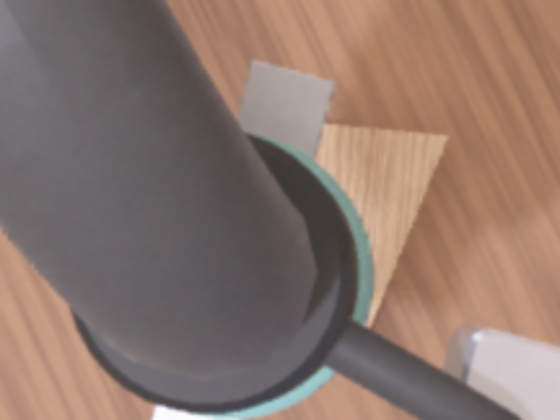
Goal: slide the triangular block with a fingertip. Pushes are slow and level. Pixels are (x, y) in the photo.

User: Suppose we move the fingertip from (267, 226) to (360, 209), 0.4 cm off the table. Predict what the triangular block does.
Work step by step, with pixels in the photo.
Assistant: In the photo, it goes mostly right.
The center of mass is at (370, 207).
The push's line passes through the center of mass.
Pushing right, through the center of mass, slides it with almost no turn.
Answer: It slides along with almost no turn.
